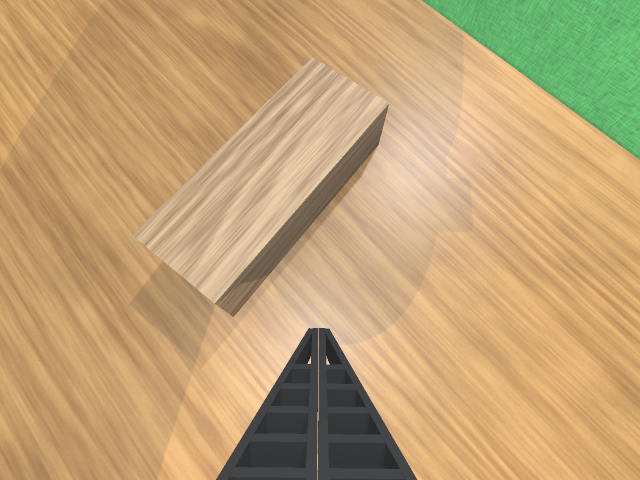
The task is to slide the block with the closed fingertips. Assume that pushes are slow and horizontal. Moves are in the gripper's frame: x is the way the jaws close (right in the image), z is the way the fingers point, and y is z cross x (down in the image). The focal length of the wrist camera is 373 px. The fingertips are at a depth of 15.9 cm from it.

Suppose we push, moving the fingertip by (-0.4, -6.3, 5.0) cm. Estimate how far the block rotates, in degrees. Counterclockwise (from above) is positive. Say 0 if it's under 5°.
14

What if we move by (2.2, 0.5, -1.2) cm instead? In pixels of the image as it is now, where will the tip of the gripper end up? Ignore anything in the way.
(373, 366)

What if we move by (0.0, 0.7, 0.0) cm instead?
(318, 351)
